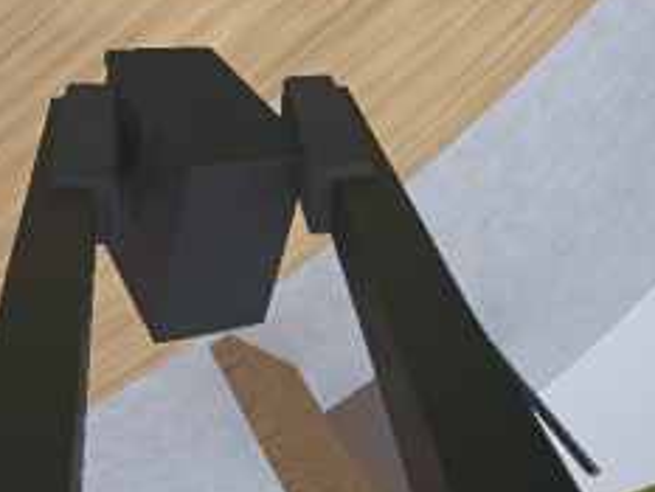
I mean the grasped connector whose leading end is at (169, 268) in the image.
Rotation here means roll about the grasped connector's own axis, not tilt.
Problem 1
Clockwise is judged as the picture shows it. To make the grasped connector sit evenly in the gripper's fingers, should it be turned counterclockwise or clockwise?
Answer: clockwise

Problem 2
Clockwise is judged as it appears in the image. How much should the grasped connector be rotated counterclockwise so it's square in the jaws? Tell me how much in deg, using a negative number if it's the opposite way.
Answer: -19
